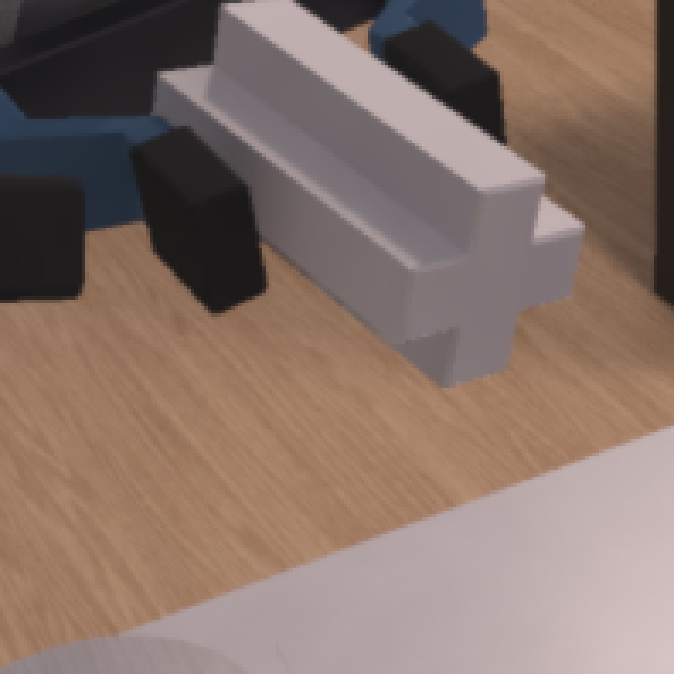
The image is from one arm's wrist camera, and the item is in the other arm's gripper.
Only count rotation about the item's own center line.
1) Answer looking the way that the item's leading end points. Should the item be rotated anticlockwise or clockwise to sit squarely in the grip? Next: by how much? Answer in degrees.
clockwise, 18°

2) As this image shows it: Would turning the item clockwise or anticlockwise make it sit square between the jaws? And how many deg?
anticlockwise, 18°

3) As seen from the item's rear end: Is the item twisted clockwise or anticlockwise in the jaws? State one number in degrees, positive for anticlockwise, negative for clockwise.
18

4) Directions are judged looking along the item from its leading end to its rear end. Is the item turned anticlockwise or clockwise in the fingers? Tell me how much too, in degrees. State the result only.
clockwise, 18°
